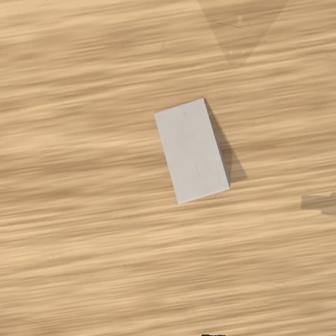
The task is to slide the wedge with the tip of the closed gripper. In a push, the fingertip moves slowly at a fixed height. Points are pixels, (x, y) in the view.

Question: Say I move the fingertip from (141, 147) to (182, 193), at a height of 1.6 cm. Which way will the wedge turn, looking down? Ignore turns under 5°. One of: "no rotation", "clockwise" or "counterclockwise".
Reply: counterclockwise
